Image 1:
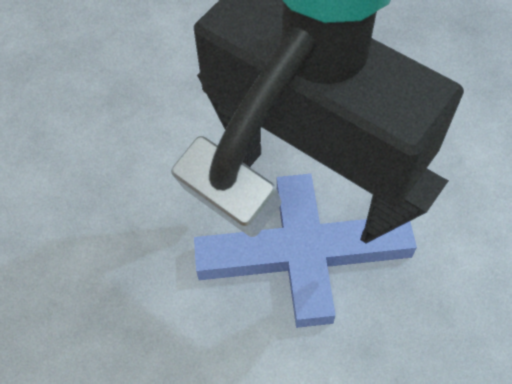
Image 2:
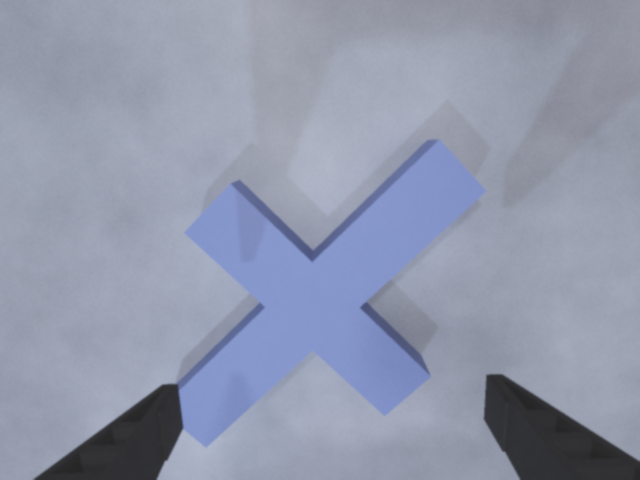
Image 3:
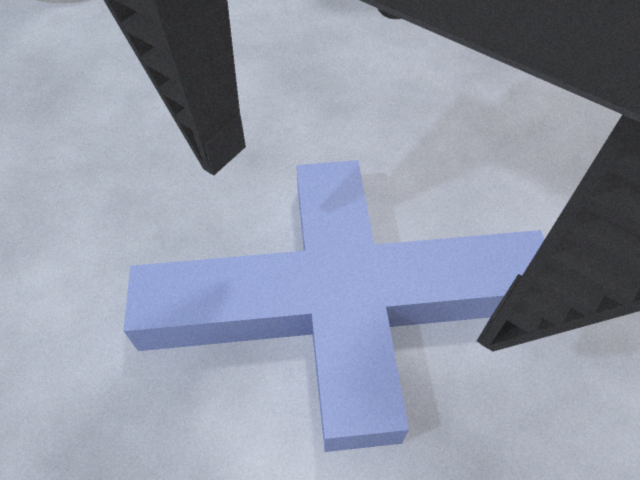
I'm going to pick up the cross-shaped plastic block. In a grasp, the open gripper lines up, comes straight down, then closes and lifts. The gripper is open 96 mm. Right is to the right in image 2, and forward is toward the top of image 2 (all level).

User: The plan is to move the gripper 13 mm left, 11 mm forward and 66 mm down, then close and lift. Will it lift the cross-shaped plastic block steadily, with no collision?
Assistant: Yes

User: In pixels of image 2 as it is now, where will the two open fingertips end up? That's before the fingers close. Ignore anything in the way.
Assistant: (199, 299) and (405, 292)
